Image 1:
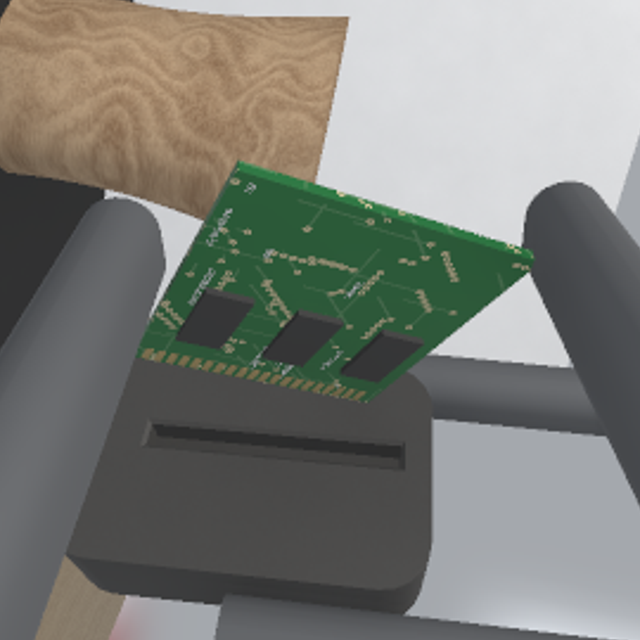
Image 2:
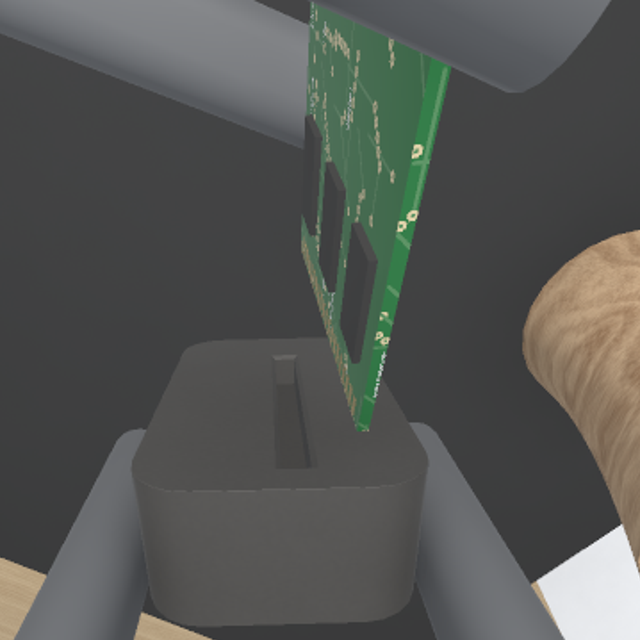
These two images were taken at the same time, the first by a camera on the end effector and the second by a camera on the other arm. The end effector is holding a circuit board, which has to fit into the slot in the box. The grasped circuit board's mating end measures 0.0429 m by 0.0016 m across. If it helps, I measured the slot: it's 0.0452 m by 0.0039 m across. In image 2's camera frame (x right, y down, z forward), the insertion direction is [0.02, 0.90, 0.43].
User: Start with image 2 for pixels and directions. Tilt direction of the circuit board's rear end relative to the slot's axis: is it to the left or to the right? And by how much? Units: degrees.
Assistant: 2° right

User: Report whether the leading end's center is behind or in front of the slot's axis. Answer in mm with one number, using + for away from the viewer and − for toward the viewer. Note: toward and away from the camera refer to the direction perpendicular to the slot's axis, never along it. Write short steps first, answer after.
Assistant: Image 2: leading end at [329, 326], slot at [289, 397]
Image 1: leading end at [257, 377], slot at [272, 443]
Let g be the gap along the axis, d the offset away from image 2's camera, and s the offset to the right in image 2
s ≈ 6.4 mm
In image 2 it looks 11.4 mm out along the axis: 0.93 g + 0.38 d - 0.02 s = 11.4
In image 1 it looks -0.5 mm across the axis (right is positive): -0.91 d + 0.41 s = -0.5
Solving: g = 11.0 mm, d = 3.4 mm
Answer: 3.4

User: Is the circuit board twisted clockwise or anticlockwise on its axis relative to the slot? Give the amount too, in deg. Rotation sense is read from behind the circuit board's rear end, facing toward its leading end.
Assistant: 7° anticlockwise

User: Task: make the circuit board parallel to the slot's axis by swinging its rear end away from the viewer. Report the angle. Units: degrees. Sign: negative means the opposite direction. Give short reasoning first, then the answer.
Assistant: If it were straight, the circuit board would be seen about 76° from end-on
It's seen about 49° from end-on
Its rear end leans 76 - 49 = 27° toward the viewer, so its leading end points away from the viewer
Answer: 27

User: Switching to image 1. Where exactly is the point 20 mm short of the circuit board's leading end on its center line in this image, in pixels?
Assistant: [304, 323]

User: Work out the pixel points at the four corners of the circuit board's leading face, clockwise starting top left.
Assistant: [135, 348], [365, 394], [366, 403], [133, 357]

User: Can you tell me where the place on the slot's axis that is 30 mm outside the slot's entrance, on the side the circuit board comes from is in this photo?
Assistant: [255, 355]

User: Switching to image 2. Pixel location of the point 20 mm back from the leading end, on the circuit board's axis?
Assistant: [341, 209]

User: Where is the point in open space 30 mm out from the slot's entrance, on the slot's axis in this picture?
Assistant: [287, 198]

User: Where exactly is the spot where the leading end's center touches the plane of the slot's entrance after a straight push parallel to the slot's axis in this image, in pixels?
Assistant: [327, 390]

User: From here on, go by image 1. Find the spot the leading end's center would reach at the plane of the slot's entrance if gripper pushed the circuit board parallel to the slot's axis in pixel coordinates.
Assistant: [263, 407]

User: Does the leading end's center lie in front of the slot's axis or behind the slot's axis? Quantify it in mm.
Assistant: 7.2 mm behind

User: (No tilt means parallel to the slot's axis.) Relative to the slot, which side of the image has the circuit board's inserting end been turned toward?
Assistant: Left

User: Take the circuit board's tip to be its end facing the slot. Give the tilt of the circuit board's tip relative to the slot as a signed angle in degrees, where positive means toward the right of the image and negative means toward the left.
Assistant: -26°
